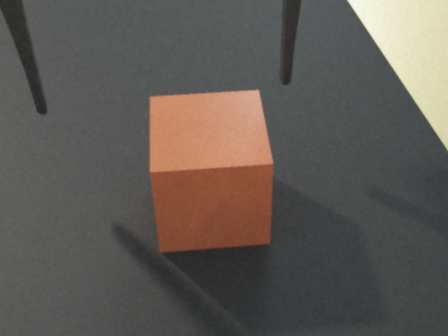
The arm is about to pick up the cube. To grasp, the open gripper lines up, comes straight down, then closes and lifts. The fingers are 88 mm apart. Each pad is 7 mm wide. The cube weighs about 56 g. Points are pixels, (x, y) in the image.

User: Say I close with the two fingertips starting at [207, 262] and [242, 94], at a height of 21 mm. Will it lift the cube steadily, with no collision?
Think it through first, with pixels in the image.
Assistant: Way in: clear.
The fingers overlap it by 19 mm from their tips.
Width at the pads: 41 mm
Once gripped, the pads press on it about 10° from head-on.
Weight: about 56 g
Center of mass: [209, 170], 6 mm horizontally from the middle of where it's gripped
The pads can hold that.
Answer: Yes
